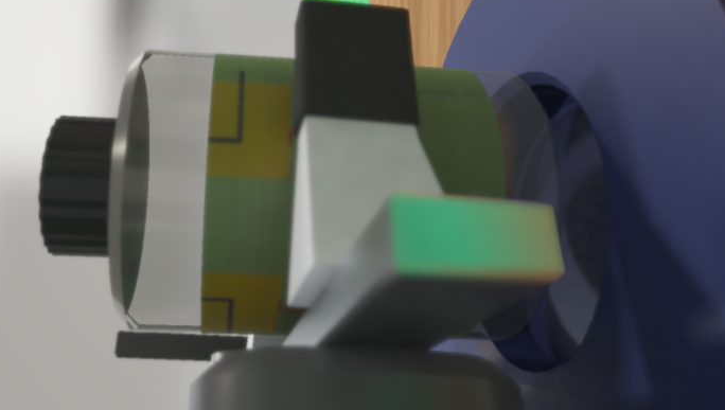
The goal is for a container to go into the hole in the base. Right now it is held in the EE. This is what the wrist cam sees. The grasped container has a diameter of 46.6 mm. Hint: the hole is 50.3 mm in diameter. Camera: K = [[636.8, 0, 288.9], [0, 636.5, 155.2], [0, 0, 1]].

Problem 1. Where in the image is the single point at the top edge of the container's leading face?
(503, 85)
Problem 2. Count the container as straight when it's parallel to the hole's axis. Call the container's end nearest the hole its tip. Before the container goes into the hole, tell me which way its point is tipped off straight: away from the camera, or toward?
Toward
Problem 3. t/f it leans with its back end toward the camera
false
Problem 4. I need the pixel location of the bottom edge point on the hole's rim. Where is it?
(506, 366)
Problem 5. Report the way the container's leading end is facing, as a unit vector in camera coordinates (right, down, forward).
[0.99, 0.05, 0.09]
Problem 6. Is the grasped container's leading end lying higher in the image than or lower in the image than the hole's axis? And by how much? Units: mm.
3.4 mm higher
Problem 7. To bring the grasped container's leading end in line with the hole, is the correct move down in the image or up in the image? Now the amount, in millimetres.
3.4 mm down
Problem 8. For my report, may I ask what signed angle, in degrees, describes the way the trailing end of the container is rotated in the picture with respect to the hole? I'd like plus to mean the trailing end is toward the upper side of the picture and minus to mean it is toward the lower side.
-2°
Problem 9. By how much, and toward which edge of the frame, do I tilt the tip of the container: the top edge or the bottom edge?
2° toward the bottom edge
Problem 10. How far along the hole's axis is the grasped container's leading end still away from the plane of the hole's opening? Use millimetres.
2.6 mm
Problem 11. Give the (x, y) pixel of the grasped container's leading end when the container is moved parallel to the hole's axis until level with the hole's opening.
(514, 205)
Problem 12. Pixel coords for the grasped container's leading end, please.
(500, 204)
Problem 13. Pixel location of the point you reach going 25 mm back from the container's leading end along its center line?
(362, 198)
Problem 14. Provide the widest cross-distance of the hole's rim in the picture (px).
288
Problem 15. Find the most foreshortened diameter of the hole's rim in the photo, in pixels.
141
